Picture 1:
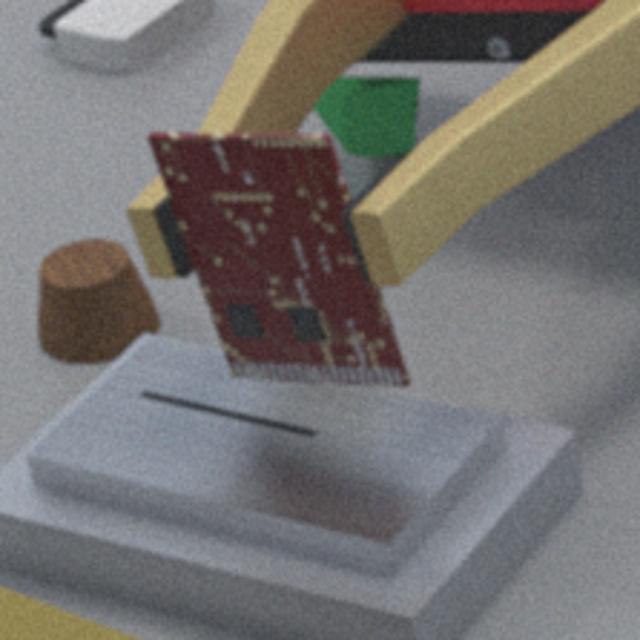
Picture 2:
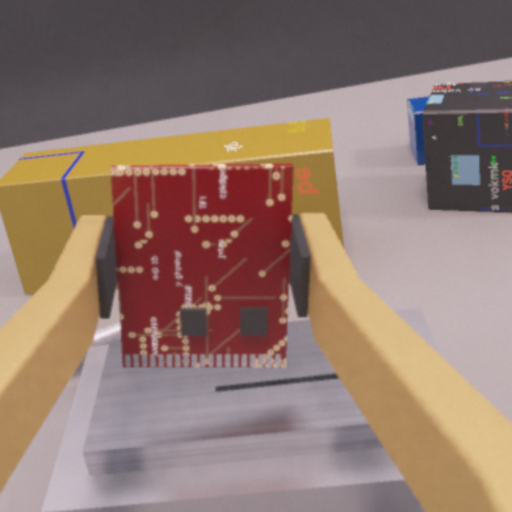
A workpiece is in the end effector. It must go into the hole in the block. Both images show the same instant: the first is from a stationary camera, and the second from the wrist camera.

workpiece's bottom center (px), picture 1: (321, 381)
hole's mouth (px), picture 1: (227, 413)
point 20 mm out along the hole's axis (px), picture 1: (208, 326)
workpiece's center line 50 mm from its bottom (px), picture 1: (241, 147)
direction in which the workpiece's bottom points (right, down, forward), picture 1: [0.22, 0.82, 0.53]
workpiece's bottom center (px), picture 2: (204, 366)
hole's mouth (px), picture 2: (294, 380)
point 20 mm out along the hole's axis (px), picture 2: (284, 313)
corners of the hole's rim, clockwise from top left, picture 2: (215, 386), (374, 369), (376, 374), (214, 392)
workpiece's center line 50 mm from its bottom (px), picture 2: (201, 176)
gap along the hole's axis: 10.1 mm
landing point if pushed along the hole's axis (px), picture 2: (210, 399)
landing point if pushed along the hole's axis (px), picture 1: (329, 425)

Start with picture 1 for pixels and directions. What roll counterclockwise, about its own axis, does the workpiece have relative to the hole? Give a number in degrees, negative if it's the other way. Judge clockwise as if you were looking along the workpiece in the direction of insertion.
2

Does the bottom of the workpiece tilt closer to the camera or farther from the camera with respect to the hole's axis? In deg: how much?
closer, 6°

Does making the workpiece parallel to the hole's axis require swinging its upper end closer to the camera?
yes

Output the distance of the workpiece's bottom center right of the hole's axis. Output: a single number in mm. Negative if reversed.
18.5

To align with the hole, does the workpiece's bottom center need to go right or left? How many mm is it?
left, 18.5 mm

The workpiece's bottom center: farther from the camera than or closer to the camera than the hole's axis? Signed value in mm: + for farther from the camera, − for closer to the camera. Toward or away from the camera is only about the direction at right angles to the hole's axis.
-10.5

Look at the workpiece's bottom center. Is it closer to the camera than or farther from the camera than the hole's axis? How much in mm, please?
closer, 10.5 mm

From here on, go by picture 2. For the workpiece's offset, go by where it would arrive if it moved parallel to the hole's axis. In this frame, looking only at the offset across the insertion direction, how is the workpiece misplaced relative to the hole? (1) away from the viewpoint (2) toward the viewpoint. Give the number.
2

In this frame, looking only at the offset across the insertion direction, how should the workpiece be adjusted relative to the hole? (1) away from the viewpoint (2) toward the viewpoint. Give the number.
1
